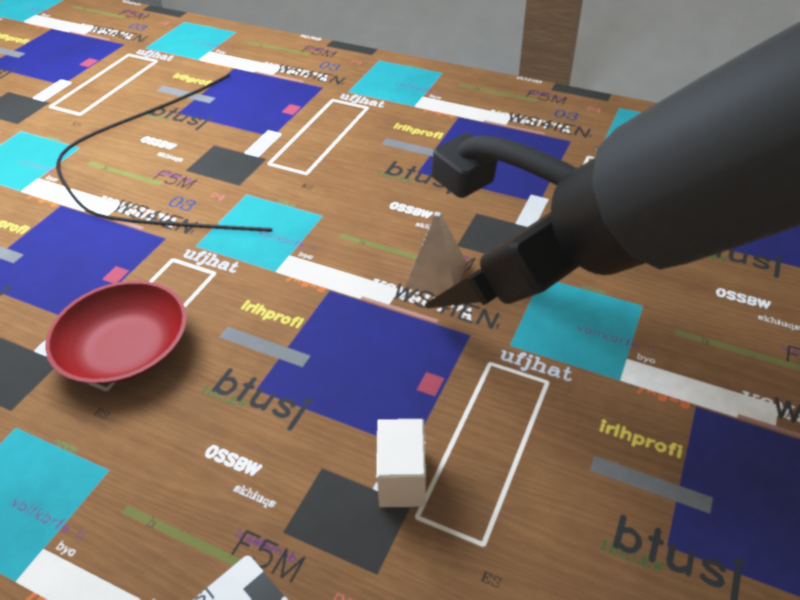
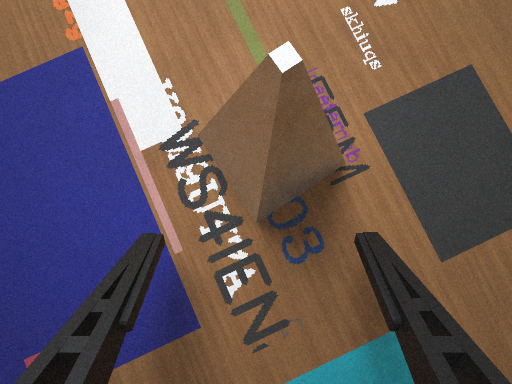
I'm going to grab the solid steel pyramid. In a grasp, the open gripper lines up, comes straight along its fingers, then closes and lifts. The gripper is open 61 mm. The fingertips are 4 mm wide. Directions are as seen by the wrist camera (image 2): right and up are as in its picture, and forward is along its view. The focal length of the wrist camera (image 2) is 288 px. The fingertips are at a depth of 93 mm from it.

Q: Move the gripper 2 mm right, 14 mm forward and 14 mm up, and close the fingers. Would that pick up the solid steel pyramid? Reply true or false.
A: false
